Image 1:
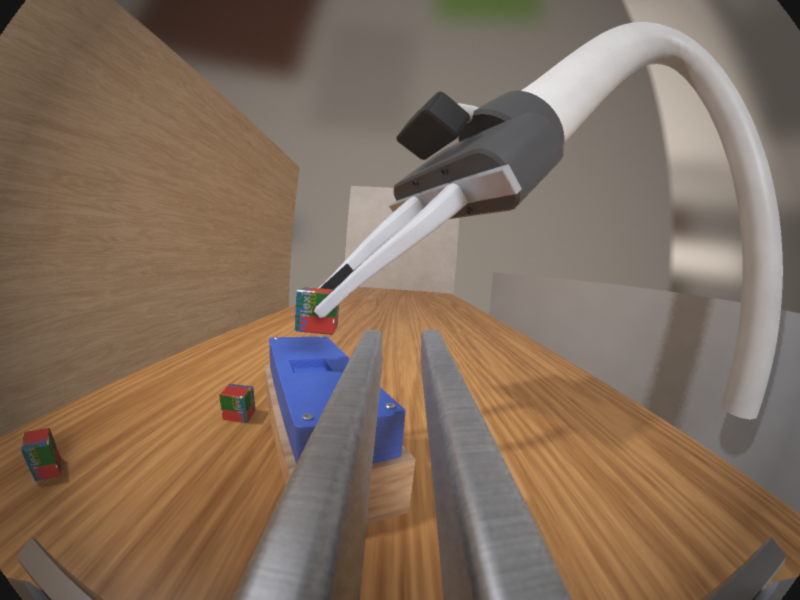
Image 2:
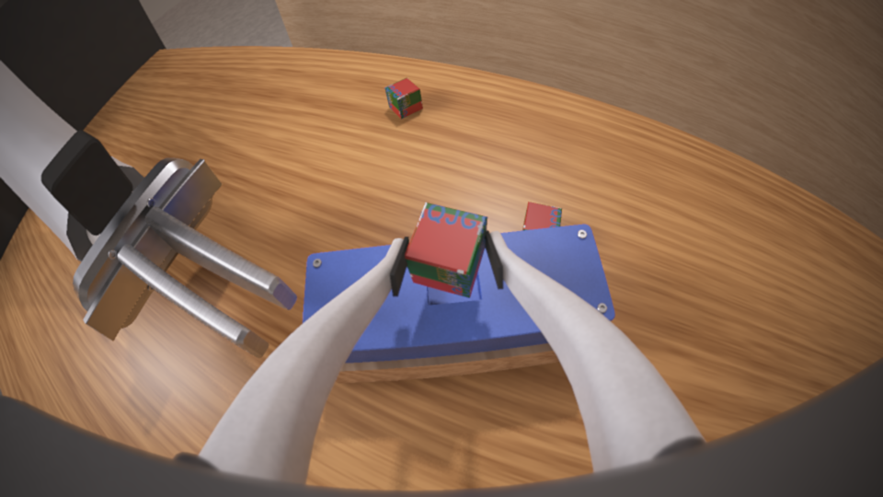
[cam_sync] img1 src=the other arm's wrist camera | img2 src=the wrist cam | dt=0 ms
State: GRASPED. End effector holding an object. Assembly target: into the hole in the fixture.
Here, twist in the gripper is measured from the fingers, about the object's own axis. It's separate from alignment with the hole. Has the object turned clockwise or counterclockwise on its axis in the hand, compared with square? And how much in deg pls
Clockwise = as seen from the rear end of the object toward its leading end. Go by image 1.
20° clockwise

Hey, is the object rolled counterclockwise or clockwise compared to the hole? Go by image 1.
clockwise

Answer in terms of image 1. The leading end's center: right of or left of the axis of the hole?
right

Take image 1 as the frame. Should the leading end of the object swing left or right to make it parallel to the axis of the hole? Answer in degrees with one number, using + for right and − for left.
+2

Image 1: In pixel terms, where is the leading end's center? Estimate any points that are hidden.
[317, 329]

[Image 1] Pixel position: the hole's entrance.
[309, 365]

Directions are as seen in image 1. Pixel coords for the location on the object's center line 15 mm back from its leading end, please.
[318, 301]

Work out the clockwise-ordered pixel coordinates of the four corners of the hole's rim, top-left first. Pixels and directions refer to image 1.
[288, 359], [323, 358], [333, 370], [293, 373]

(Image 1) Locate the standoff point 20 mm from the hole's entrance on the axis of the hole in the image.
[309, 329]

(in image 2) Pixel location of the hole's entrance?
[452, 277]

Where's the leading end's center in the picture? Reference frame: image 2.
[450, 265]

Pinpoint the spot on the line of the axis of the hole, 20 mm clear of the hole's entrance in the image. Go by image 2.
[449, 254]

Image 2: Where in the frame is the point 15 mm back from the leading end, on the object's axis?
[447, 245]

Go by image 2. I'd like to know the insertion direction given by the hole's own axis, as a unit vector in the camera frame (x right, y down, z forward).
[0.07, 0.47, 0.88]

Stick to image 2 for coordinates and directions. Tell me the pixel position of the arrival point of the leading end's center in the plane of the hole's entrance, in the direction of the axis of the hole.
[452, 287]

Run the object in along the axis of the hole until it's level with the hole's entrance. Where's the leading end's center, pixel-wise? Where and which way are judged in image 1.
[316, 365]
